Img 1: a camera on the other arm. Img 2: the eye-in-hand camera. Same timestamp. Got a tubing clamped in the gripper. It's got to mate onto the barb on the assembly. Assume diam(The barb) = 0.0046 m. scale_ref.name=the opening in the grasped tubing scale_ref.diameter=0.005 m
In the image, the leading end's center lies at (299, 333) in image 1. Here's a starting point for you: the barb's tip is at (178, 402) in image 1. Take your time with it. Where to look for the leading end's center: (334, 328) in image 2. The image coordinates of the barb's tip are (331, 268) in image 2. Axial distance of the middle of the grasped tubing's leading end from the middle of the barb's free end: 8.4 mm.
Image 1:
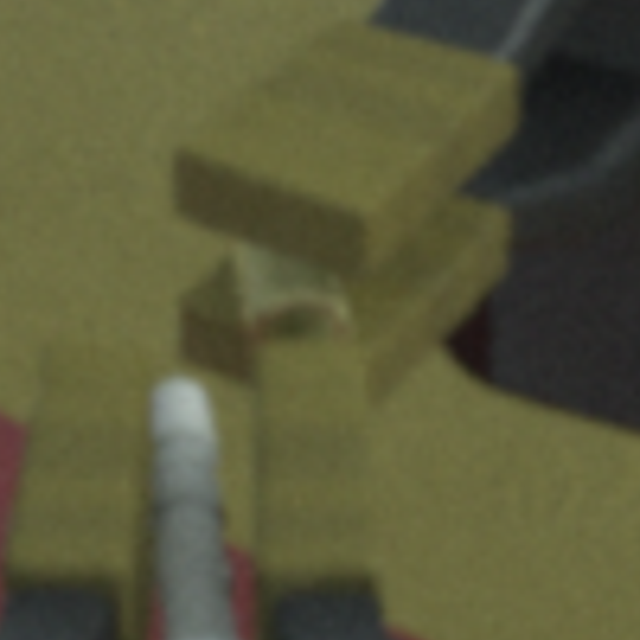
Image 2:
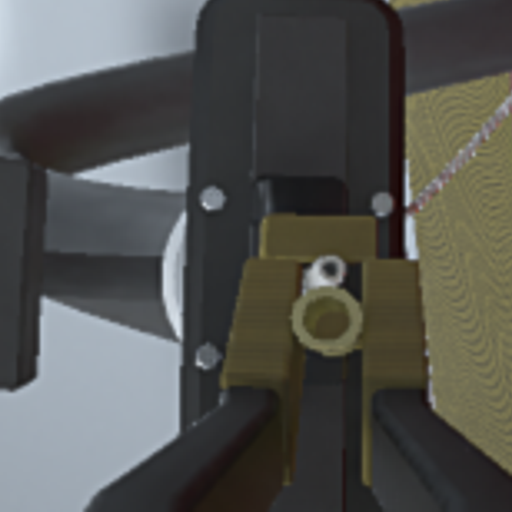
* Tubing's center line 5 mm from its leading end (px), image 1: (292, 294)
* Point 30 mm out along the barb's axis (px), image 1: (161, 209)
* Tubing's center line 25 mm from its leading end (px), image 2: (327, 319)
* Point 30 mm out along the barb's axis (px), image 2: (353, 244)
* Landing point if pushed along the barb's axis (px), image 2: (329, 330)
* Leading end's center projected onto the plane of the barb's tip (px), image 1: (311, 393)
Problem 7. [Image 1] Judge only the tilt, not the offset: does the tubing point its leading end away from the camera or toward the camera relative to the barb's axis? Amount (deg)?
Away, 7°
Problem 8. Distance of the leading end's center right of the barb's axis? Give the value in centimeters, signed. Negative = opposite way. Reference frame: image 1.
0.90
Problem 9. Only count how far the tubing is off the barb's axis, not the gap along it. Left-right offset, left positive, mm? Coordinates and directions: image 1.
-9.0 mm
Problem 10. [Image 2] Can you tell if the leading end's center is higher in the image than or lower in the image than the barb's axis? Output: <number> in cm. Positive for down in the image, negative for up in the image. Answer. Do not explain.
0.90
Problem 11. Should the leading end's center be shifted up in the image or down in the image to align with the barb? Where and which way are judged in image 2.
Up
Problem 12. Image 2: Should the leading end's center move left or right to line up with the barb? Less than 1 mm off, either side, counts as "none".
none
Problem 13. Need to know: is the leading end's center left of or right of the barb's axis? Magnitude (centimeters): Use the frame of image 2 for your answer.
Left, 0.02 cm
